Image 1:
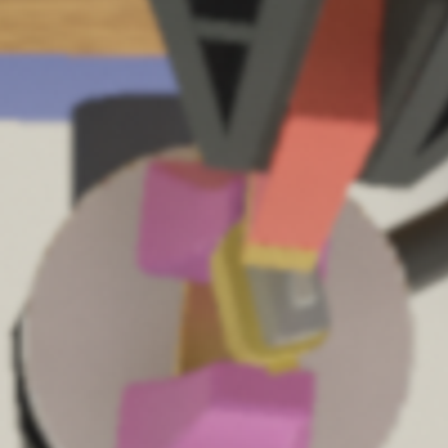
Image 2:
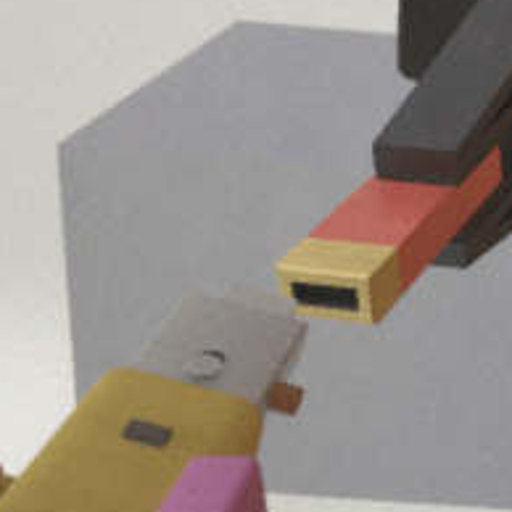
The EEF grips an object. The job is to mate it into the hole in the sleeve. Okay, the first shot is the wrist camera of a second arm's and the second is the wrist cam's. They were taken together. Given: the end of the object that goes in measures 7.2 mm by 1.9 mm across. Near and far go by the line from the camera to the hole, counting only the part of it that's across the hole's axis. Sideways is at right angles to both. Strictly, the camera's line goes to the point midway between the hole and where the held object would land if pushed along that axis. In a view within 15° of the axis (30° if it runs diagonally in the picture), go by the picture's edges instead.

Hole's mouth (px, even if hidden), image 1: (280, 209)
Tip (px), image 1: (299, 265)
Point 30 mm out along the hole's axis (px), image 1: (248, 294)
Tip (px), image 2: (265, 297)
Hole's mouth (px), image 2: (324, 296)
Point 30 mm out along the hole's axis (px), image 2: (153, 473)
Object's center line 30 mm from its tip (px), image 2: (130, 491)
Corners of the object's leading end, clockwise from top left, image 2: (234, 281), (298, 299), (295, 313), (231, 295)
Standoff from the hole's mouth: 0.006 m
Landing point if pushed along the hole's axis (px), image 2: (292, 271)
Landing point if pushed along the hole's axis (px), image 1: (306, 249)

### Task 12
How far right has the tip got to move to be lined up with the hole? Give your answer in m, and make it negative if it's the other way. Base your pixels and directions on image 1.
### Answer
-0.004

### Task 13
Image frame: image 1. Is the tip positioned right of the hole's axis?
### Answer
Yes

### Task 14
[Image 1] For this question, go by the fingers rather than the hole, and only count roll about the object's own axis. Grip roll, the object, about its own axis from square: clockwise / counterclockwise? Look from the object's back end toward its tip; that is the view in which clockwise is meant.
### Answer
Clockwise

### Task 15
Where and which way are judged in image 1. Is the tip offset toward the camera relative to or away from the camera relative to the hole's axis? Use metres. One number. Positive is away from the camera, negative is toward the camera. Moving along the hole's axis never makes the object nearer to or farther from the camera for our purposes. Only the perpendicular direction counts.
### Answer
-0.003

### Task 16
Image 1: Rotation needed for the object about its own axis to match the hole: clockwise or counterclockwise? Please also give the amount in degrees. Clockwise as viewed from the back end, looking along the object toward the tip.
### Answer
Counterclockwise, 18.8 degrees

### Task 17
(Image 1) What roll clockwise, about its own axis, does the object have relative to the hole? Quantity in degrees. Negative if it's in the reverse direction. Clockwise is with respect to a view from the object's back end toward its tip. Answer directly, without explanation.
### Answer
18.8

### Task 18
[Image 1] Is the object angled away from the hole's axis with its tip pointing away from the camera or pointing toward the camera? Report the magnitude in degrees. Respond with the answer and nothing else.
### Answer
Toward, 10.3 degrees

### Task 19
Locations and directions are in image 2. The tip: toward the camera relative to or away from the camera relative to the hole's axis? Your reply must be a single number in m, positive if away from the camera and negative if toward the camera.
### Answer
0.001
